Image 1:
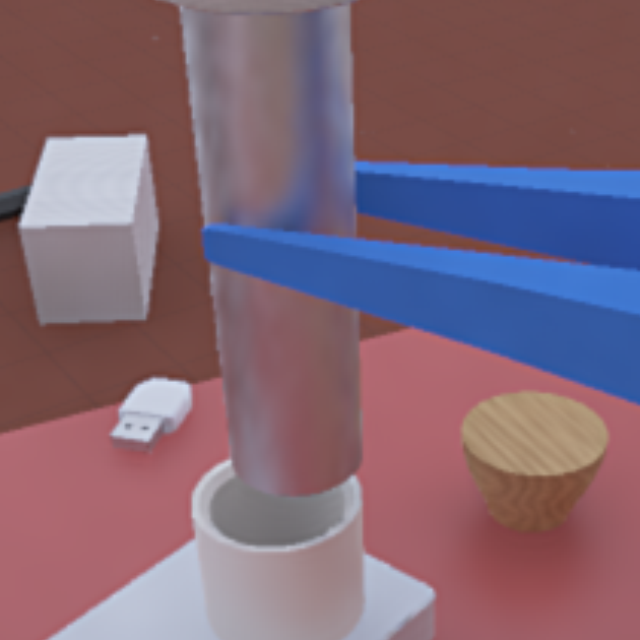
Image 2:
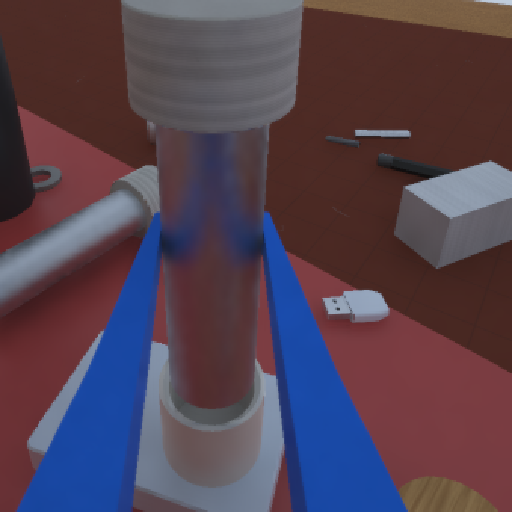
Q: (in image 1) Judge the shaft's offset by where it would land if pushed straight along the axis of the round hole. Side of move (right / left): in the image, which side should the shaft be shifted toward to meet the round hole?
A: Left
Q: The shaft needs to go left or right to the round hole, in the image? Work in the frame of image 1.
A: Left
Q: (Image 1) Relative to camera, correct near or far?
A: Far
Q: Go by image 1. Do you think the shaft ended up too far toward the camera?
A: Yes
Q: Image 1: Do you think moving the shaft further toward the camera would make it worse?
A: Yes
